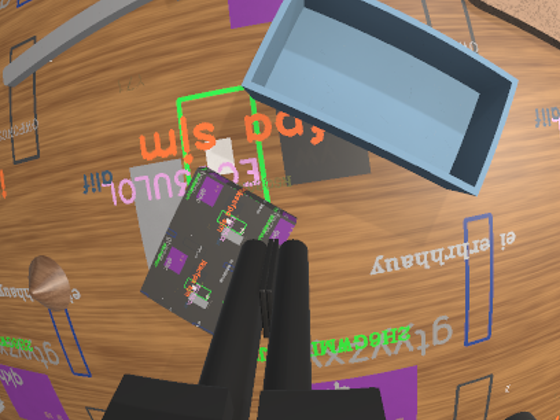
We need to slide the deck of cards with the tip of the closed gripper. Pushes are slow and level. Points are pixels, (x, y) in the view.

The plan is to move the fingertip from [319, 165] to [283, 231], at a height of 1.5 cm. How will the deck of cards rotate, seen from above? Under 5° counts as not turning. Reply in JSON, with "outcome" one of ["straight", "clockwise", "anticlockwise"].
{"outcome": "clockwise"}
